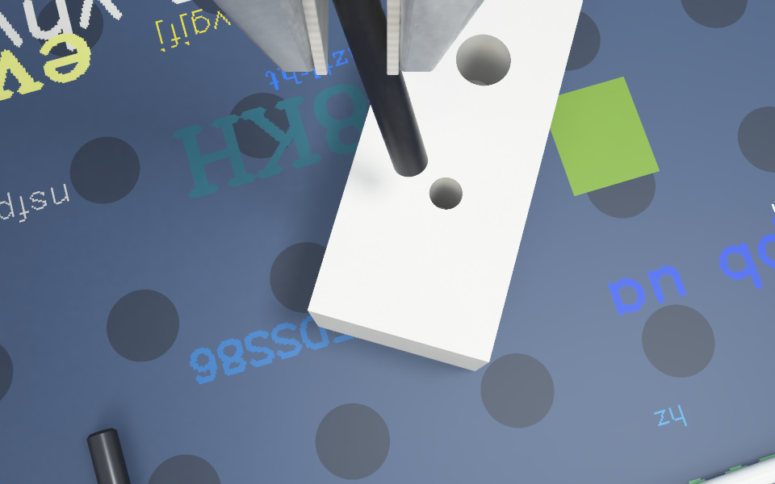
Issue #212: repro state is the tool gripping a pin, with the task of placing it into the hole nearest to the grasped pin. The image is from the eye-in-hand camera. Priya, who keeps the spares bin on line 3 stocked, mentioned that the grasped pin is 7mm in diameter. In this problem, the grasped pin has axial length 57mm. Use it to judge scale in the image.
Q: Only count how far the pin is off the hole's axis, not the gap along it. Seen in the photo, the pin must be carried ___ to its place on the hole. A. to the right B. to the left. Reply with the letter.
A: A
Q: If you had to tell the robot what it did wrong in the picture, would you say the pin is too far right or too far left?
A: I'd say it's too far left.
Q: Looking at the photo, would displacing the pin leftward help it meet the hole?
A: No
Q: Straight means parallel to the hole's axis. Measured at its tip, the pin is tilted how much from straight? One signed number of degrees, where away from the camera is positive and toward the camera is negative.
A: -15°
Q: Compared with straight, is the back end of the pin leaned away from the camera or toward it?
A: Away from the camera
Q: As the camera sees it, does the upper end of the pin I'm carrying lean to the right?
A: No
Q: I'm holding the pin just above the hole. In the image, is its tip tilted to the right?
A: Yes
